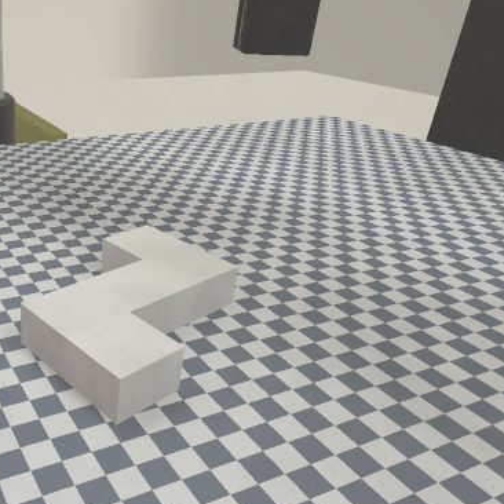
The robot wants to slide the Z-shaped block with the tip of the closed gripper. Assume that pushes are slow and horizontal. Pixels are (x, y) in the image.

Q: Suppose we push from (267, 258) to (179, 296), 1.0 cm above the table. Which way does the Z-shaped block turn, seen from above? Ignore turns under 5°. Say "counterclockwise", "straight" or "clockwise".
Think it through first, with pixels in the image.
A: In the image, it goes mostly left.
The center of mass is at (135, 303). Projected to the push's height, it's at (135, 297).
The push's line passes below the center of mass.
Pushing left, below the center of mass, turns it clockwise.
Answer: clockwise
